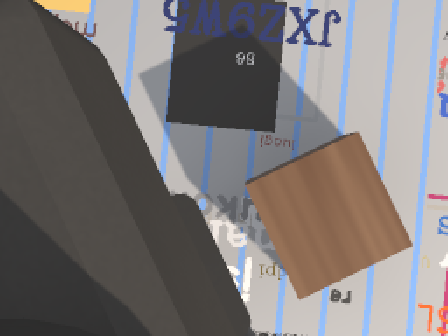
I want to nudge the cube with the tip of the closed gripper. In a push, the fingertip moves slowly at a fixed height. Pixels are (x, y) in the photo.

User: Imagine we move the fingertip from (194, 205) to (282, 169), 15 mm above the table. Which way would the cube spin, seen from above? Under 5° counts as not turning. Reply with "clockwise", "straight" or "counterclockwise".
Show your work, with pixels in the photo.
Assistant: In the photo, it goes mostly right.
The center of mass is at (323, 211).
The push's line passes above the center of mass.
Pushing right, above the center of mass, turns it clockwise.
Answer: clockwise
